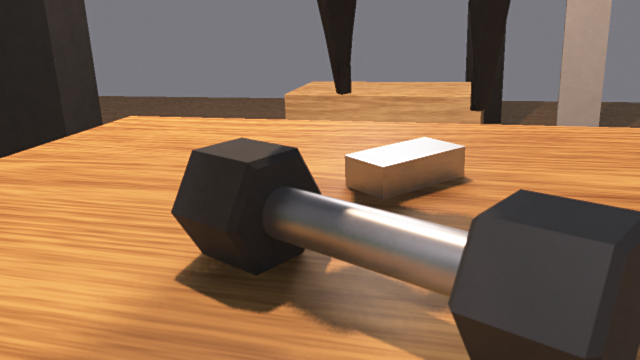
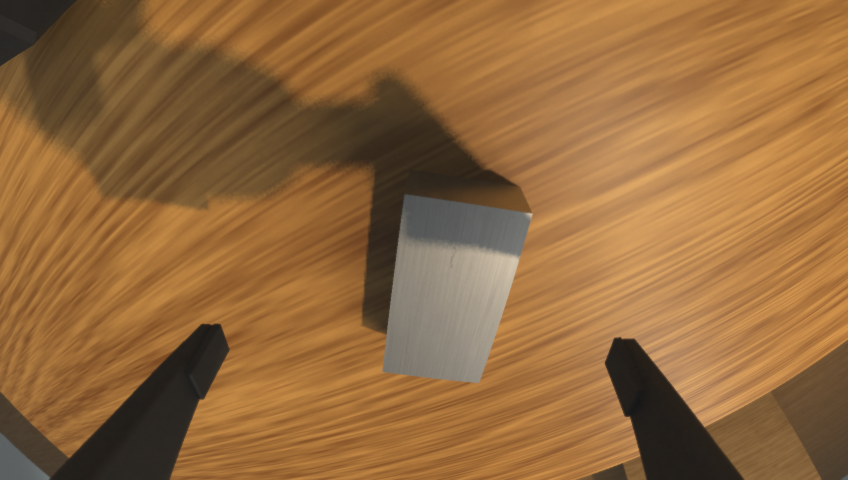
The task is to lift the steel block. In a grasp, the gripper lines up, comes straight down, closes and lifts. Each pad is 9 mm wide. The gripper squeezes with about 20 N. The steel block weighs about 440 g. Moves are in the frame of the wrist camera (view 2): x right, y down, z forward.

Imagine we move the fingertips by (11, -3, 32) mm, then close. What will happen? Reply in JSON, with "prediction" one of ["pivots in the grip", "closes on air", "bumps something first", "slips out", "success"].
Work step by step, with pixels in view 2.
Open fingertips: (297, 308) and (597, 315)
Their height above the table: 26 mm
Way in: clear.
Between the pads: nothing. They close 5 mm short of it.
Answer: {"prediction": "closes on air"}

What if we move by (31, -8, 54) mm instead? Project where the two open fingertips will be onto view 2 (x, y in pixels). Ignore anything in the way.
(367, 287) and (622, 291)

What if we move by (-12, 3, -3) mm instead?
(185, 344) and (570, 366)

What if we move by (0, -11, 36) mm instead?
(271, 281) and (565, 290)

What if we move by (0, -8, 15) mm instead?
(246, 299) and (588, 310)

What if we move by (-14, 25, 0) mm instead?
(192, 417) and (549, 444)

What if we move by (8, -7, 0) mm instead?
(252, 312) and (637, 322)

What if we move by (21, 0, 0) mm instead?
(299, 342) and (674, 344)

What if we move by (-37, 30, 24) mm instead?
(173, 394) and (456, 425)
